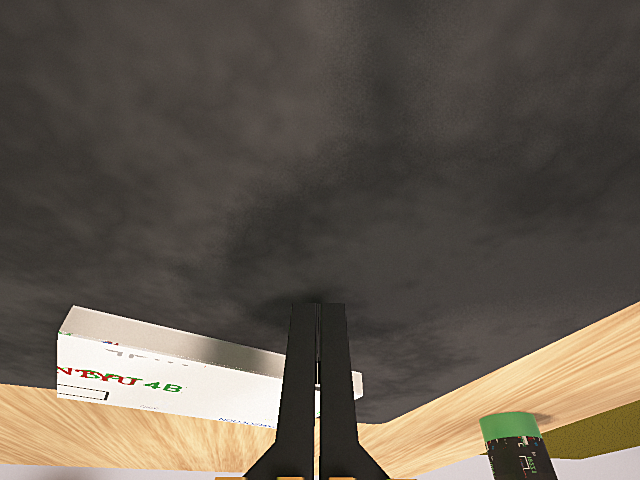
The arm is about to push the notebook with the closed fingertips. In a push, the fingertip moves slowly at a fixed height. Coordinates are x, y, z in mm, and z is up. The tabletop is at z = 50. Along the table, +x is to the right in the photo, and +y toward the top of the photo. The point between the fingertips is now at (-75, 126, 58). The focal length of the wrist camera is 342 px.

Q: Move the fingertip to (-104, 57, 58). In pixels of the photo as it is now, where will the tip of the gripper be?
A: (261, 382)

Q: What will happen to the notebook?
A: It slides, and turns clockwise by about 15° (seen from above).

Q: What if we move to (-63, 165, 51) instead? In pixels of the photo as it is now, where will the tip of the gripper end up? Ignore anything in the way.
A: (357, 231)
